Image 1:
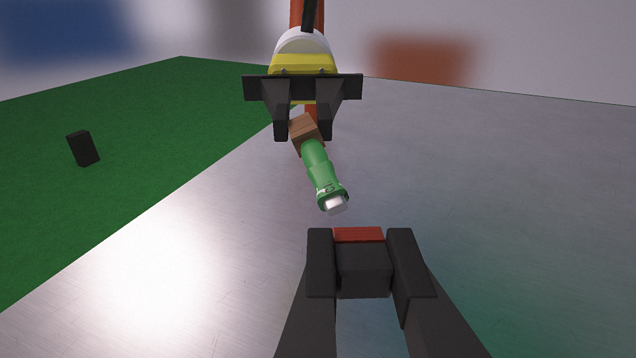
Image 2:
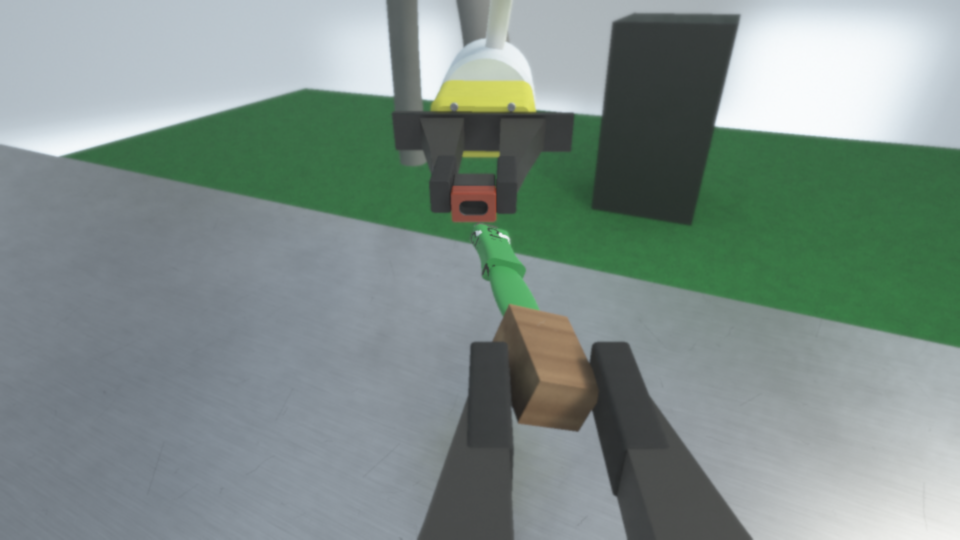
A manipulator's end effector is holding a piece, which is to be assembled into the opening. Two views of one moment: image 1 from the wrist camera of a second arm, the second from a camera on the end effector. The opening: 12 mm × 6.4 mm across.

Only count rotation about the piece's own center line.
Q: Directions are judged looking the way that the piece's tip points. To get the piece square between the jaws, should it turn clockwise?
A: no
